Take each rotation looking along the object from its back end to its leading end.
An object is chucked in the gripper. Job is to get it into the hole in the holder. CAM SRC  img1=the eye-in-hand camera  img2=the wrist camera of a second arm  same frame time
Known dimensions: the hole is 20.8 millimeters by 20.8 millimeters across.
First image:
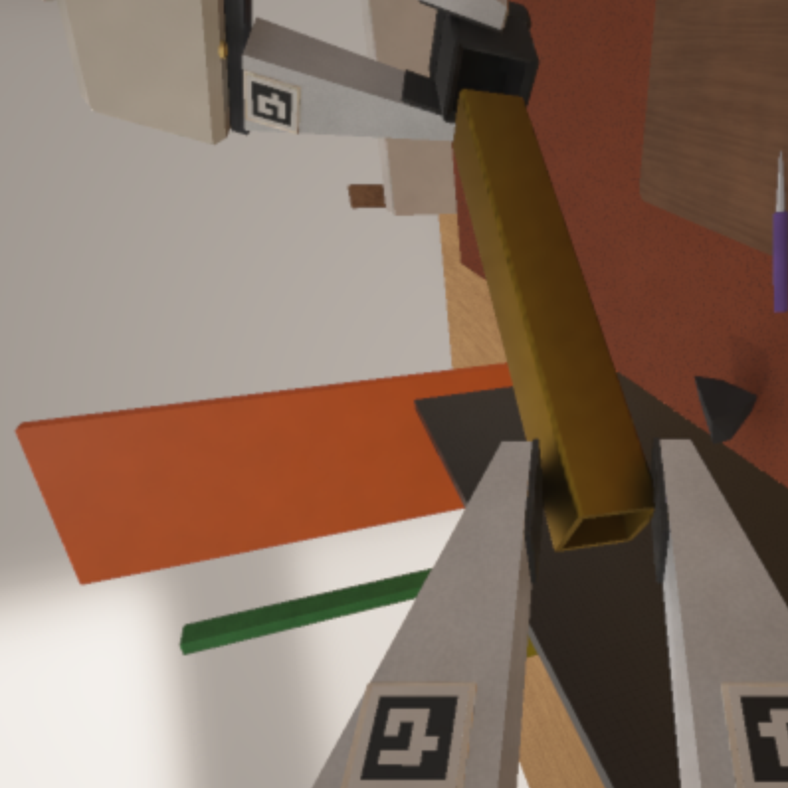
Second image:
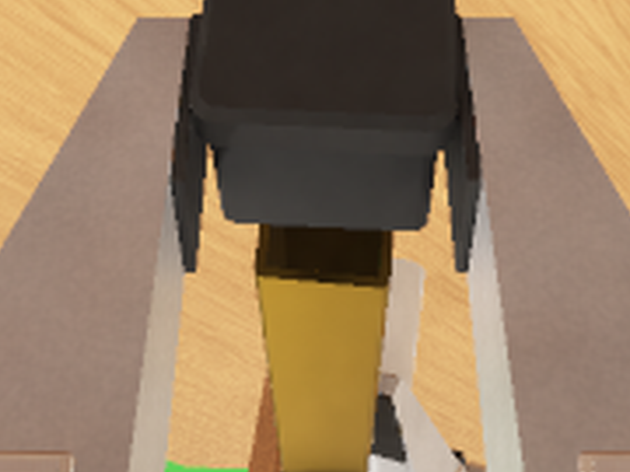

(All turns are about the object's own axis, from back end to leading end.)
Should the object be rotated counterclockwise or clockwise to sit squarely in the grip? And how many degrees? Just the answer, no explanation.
counterclockwise, 19 degrees
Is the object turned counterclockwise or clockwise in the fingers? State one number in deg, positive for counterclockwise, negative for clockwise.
-19
